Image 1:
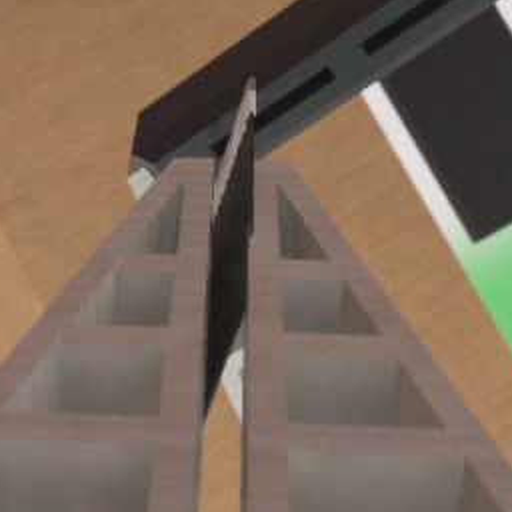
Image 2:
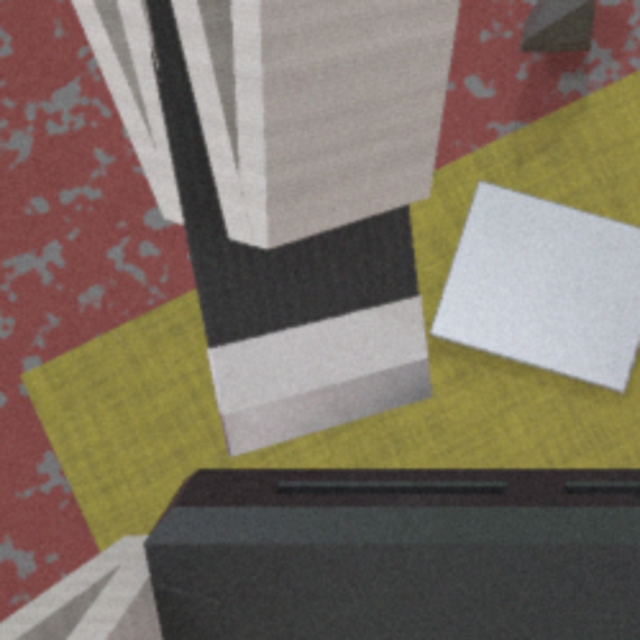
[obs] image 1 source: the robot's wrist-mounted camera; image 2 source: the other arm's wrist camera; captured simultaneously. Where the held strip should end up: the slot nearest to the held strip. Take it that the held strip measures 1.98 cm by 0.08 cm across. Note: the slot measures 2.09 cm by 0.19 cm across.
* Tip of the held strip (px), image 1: [232, 138]
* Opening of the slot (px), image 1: [271, 113]
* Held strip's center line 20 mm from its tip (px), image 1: [230, 216]
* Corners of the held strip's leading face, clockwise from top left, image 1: [249, 76], [255, 78], [216, 196], [211, 195]
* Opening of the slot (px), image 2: [390, 487]
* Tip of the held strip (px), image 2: [333, 424]
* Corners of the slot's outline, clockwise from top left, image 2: [278, 483], [505, 483], [503, 492], [273, 492]
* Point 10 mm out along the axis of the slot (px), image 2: [379, 386]
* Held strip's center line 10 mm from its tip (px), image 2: [317, 320]
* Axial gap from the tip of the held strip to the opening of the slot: 5.3 mm
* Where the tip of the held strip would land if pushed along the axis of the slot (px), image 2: [340, 476]
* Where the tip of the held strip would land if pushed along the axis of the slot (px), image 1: [232, 121]
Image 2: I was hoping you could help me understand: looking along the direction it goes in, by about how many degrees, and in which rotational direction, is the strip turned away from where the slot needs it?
36.5° counterclockwise
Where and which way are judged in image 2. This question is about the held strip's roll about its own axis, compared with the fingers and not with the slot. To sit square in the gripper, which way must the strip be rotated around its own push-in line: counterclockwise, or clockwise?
It must be rotated counterclockwise, by 14.2 degrees.
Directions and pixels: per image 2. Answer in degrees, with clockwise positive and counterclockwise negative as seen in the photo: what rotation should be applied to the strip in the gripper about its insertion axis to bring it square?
-14.2°
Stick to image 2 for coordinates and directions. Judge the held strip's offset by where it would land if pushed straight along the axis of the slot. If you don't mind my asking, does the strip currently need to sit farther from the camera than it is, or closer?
closer
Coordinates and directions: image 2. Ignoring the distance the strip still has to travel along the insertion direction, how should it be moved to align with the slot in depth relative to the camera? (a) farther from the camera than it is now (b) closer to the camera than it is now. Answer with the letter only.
b
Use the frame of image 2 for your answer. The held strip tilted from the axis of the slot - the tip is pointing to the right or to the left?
Right
